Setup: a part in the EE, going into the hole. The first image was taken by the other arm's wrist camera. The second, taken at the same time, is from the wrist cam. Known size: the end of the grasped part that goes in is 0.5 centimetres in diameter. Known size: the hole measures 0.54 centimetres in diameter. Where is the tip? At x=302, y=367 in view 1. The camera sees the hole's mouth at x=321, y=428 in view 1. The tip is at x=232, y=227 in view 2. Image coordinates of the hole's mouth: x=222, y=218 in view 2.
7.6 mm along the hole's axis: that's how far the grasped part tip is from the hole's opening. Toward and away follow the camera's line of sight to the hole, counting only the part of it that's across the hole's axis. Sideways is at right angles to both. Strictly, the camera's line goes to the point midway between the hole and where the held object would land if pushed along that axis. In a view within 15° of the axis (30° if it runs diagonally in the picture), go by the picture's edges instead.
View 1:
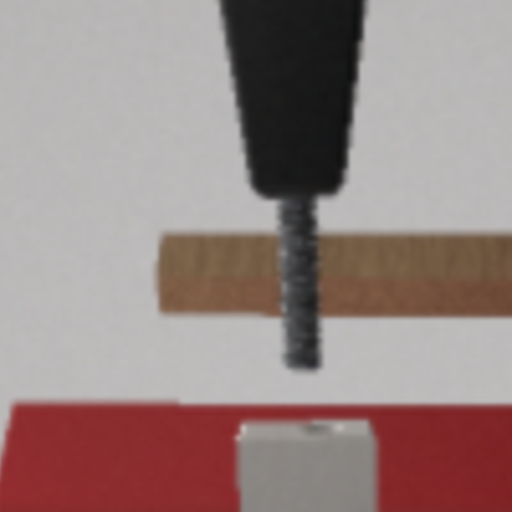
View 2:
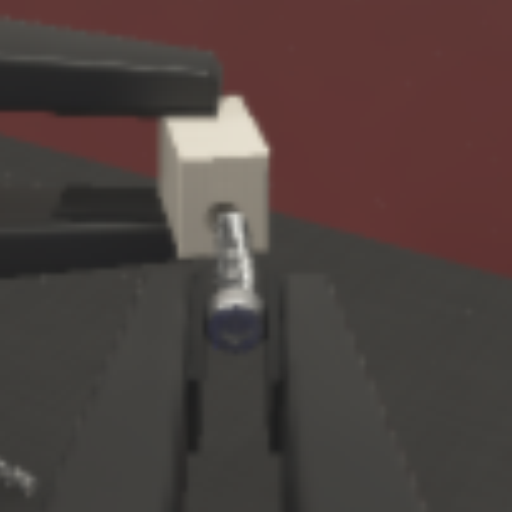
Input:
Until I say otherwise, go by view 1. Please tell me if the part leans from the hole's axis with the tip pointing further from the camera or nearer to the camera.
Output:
further
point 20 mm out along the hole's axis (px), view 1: x=316, y=263
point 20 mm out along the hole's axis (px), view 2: x=248, y=280
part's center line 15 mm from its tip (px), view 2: x=234, y=276
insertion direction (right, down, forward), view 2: [-0.17, -0.43, 0.89]
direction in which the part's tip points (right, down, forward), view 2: [0.00, -0.44, 0.90]
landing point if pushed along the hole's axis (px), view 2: x=222, y=205
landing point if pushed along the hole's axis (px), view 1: x=304, y=429
